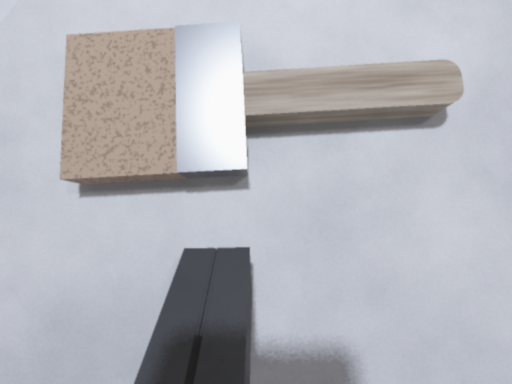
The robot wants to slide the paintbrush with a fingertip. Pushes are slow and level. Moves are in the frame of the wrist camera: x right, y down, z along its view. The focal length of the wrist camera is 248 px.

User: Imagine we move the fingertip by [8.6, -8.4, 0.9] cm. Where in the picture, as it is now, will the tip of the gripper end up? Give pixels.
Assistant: [434, 57]

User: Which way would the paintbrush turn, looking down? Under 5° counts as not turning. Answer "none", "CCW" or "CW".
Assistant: CCW
